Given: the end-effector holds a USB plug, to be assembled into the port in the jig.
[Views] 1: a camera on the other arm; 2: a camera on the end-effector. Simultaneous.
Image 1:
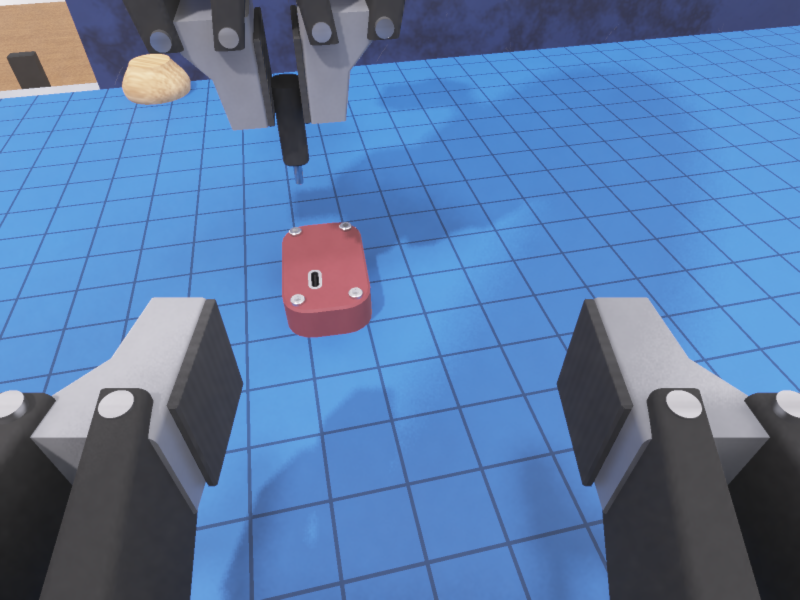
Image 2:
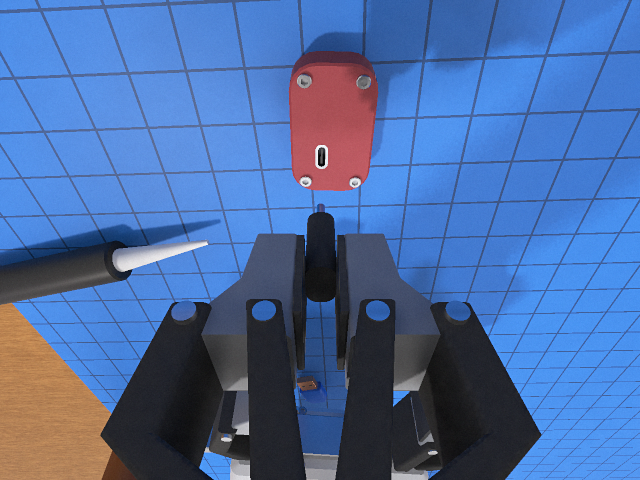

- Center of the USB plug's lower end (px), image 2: (320, 214)
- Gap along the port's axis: 39.0 mm

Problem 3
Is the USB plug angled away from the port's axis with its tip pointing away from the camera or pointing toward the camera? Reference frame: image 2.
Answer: Away

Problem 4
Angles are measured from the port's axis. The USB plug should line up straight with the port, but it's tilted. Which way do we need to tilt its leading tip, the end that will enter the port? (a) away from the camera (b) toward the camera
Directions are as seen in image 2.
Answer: b
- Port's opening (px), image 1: (315, 279)
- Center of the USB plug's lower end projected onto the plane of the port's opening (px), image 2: (321, 150)
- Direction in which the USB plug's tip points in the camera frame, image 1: [0.01, 0.76, 0.65]
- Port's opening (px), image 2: (321, 157)
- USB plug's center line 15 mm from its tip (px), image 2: (320, 246)

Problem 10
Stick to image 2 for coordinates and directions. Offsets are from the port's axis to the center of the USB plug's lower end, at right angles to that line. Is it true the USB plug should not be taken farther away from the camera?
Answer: No

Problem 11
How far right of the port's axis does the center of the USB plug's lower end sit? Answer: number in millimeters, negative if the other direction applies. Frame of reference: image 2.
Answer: -0.1
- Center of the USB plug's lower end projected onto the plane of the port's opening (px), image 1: (314, 273)
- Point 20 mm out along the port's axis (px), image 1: (307, 233)
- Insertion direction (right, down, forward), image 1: [0.01, 0.73, 0.68]
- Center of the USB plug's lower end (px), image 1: (299, 178)
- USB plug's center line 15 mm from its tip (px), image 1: (292, 132)
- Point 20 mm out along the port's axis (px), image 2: (321, 186)
